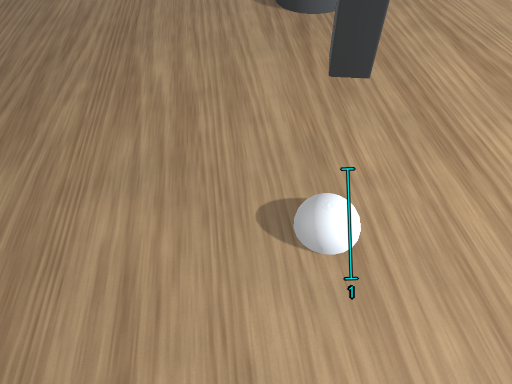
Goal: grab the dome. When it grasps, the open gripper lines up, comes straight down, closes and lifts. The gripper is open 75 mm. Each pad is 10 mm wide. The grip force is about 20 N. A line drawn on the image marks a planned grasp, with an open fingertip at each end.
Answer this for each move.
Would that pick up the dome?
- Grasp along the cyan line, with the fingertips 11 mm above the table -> No.
